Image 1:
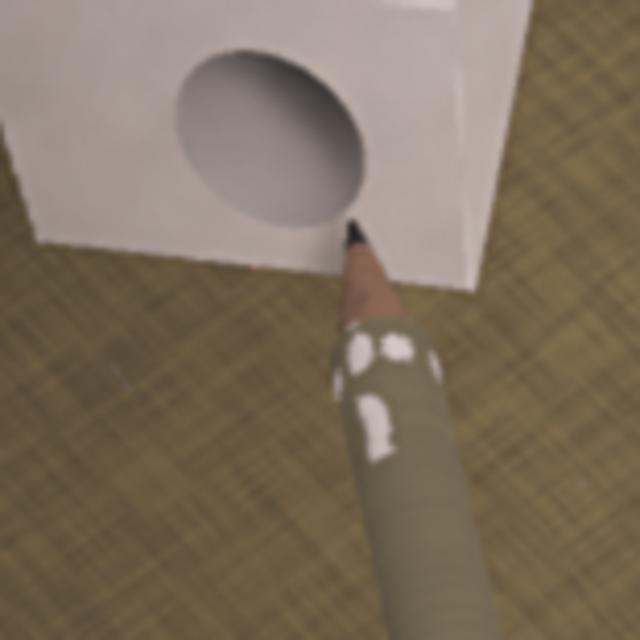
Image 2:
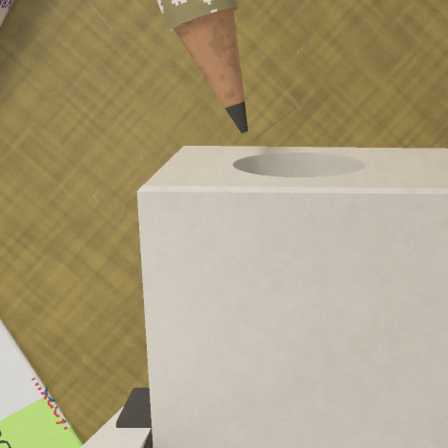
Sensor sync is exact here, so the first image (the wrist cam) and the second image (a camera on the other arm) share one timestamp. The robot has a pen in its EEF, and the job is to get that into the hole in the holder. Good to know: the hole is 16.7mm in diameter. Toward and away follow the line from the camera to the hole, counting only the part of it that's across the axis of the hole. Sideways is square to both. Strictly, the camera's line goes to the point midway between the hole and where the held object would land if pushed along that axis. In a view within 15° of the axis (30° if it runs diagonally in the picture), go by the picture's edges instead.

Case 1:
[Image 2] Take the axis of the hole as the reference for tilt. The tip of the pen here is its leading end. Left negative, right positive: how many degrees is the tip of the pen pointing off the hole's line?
19.0°

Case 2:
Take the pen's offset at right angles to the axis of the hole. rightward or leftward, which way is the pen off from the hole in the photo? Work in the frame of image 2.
leftward

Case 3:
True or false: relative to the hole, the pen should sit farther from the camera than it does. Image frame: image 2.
False

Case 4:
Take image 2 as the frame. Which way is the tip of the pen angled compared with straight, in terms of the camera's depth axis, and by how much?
Toward the camera, 5.2°

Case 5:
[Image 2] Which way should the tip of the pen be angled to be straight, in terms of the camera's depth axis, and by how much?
Away from the camera, 5.2°
